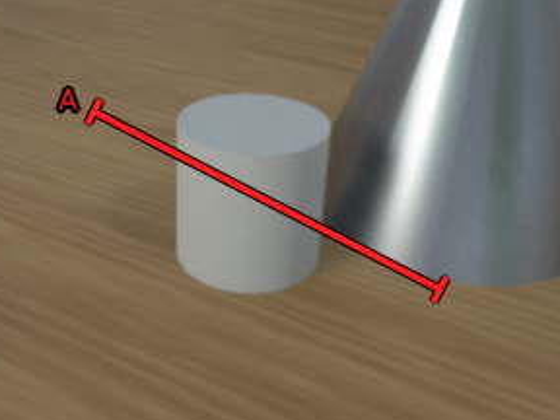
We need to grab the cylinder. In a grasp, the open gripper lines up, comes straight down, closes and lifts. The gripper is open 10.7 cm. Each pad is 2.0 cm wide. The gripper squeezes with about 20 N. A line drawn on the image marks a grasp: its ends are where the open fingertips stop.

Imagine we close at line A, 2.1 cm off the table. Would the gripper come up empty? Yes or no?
No
